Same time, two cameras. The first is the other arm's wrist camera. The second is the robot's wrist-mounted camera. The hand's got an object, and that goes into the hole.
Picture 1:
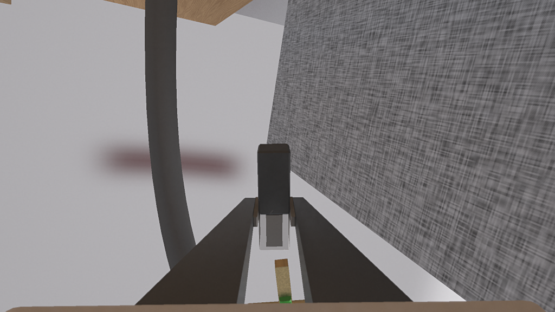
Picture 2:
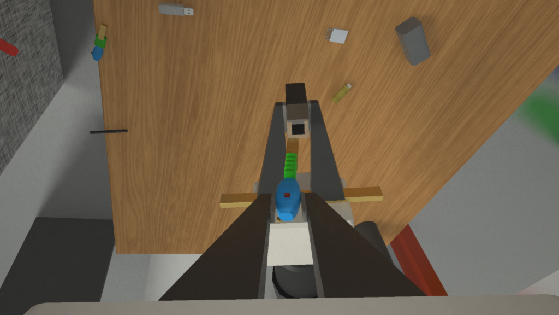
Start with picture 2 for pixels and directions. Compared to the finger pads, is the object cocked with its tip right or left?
right
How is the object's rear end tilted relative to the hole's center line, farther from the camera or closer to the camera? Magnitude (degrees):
1 degree farther
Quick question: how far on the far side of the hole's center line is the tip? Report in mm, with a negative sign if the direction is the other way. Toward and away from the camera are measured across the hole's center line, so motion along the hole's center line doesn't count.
0.6
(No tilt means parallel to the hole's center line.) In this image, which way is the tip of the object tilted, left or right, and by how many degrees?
Right, 6 degrees
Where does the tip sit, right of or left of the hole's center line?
left
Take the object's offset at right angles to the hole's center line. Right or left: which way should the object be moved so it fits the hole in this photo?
right
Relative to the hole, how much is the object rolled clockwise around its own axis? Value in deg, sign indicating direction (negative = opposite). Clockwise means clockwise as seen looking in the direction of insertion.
2
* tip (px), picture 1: [281, 262]
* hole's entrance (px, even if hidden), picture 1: [274, 241]
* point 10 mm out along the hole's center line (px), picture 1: [274, 260]
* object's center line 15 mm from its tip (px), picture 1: [284, 289]
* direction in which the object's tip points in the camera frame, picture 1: [-0.10, -0.96, -0.25]
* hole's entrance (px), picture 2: [298, 129]
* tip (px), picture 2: [293, 142]
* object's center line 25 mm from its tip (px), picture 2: [290, 173]
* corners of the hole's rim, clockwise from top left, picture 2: [291, 124], [304, 124], [304, 134], [292, 134]
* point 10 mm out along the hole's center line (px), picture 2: [299, 139]
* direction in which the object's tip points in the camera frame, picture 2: [0.09, -0.68, 0.73]
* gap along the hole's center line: 11.0 mm
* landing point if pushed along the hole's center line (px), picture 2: [292, 130]
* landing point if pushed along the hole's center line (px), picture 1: [281, 242]
